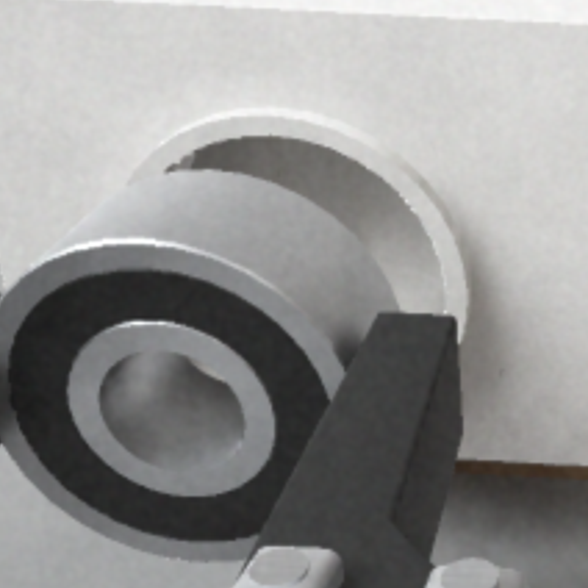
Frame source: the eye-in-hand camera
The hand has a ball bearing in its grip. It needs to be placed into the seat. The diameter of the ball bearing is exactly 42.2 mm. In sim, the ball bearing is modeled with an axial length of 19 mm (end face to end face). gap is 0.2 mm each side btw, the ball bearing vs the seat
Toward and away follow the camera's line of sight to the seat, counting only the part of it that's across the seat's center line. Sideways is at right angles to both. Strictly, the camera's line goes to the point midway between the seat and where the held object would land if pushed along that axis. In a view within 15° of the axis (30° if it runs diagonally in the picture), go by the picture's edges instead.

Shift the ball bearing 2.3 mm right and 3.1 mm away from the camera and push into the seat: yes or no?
Yes. It's already straight, so go ahead.

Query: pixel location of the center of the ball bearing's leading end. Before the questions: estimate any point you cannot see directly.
(234,329)

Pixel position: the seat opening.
(289,283)

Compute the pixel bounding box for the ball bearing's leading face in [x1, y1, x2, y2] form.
[61, 170, 405, 469]

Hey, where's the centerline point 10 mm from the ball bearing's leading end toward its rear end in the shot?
(202,372)

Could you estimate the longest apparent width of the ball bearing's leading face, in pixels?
358

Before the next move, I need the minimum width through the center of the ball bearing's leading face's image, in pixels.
281

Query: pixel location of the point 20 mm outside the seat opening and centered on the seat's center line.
(236,359)

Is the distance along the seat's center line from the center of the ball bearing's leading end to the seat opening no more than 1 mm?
no

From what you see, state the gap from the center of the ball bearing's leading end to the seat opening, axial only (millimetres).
19.2

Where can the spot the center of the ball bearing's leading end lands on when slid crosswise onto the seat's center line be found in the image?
(239,356)

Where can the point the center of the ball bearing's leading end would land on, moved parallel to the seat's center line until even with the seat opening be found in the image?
(285,258)

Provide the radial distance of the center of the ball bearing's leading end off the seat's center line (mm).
3.8
